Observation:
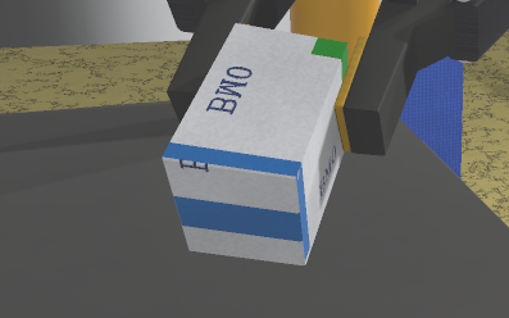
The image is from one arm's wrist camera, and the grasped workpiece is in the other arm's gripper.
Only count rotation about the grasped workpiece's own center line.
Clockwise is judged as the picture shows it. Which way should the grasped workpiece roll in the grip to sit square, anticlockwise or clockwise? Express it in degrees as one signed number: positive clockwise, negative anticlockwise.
-6

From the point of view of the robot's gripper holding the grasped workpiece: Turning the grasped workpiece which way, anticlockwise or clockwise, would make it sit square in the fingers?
Clockwise

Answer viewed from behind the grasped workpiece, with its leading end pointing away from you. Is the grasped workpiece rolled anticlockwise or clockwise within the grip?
Anticlockwise

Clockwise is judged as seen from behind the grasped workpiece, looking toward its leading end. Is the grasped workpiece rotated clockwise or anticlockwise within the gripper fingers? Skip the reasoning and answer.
Anticlockwise
